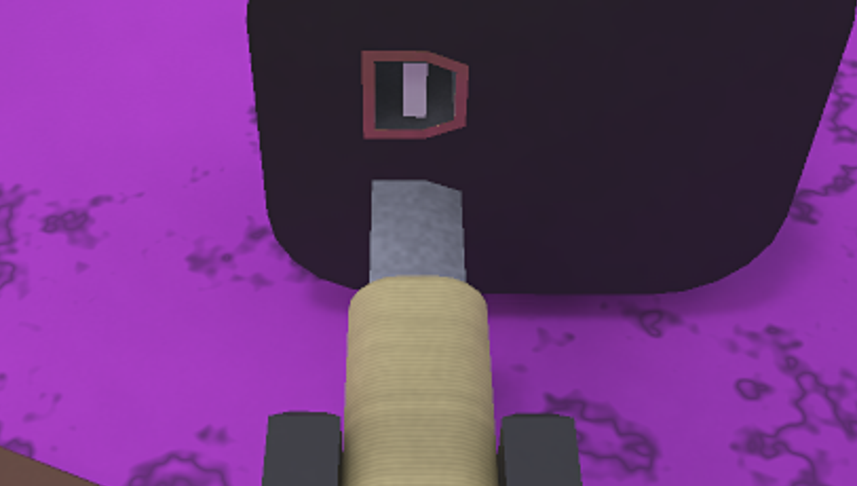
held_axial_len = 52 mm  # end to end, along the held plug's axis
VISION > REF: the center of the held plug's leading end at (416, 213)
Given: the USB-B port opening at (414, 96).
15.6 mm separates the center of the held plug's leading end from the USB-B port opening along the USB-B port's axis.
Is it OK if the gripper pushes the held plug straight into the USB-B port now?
Yes. It's lined up and straight, so slide it straight in.
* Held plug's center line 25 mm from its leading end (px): (419, 468)
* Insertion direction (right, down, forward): [0.01, -0.72, 0.70]
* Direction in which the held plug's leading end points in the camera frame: [0.00, -0.71, 0.70]
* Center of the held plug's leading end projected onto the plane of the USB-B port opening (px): (415, 95)
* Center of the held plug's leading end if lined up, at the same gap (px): (416, 213)
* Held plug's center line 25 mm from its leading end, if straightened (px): (418, 468)
